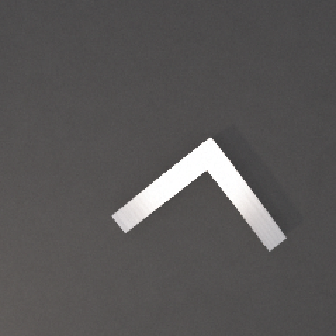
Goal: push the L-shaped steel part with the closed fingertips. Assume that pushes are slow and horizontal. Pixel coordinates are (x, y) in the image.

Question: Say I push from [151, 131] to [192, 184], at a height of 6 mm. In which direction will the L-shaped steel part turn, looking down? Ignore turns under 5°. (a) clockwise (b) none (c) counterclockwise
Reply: b
